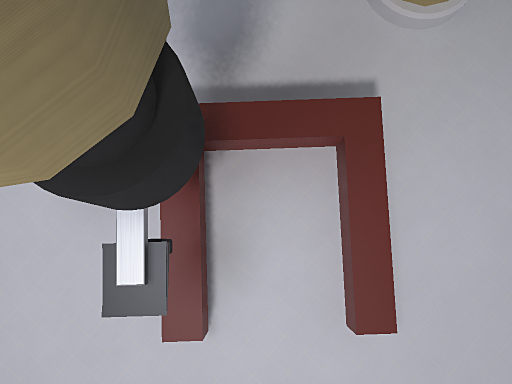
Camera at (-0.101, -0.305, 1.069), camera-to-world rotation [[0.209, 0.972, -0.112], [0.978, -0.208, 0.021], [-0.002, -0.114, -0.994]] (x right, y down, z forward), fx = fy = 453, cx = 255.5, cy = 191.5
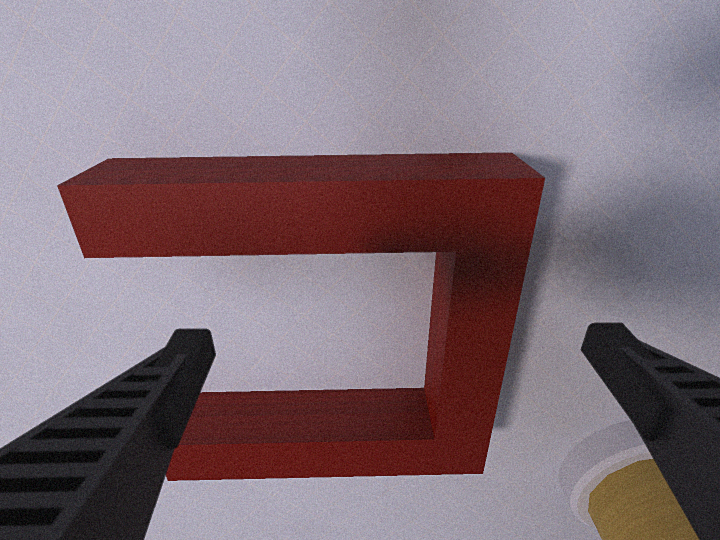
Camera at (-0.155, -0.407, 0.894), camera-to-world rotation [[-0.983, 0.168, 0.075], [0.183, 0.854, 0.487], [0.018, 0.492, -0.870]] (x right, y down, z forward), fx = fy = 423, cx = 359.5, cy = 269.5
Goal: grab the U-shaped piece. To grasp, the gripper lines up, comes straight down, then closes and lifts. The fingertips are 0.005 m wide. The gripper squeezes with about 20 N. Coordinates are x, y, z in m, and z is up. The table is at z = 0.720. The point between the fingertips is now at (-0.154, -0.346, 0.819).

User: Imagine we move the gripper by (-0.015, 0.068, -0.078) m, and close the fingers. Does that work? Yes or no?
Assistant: Yes
